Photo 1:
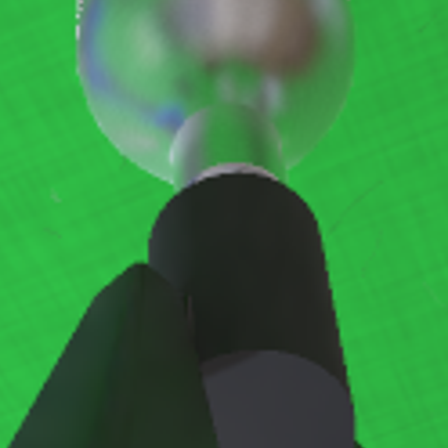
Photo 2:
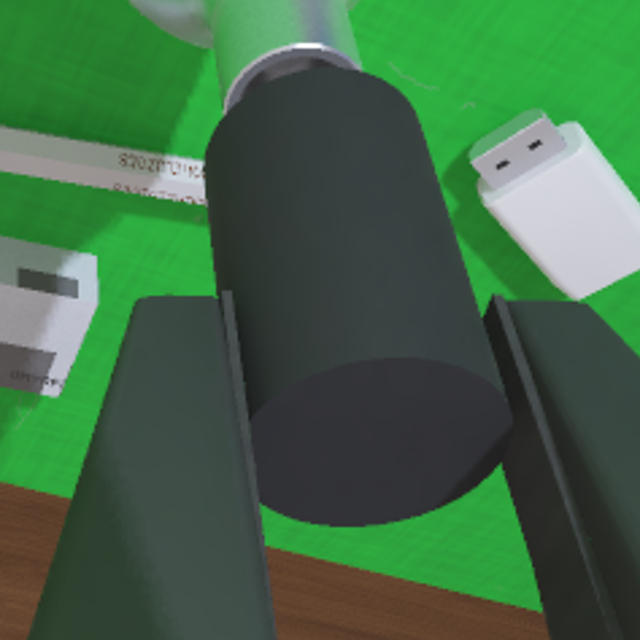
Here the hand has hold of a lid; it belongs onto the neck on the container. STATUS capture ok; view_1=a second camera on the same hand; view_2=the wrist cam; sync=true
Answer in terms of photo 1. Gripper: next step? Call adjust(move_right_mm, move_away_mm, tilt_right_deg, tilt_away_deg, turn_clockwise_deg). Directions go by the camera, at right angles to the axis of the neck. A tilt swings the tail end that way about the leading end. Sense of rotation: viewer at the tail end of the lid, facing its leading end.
adjust(0.3, 0.4, 0, 0, 0)
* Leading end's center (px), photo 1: (234, 248)
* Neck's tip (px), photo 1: (233, 215)
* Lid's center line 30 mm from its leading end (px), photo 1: (253, 426)
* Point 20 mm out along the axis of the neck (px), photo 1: (244, 320)
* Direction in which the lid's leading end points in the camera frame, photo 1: [-0.03, -0.61, 0.79]
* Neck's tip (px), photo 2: (295, 108)
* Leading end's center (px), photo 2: (311, 159)
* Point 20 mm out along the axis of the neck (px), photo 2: (327, 264)
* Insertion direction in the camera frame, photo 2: [0.02, -0.77, 0.64]
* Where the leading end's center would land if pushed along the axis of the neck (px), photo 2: (300, 108)
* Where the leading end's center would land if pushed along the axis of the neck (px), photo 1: (231, 213)
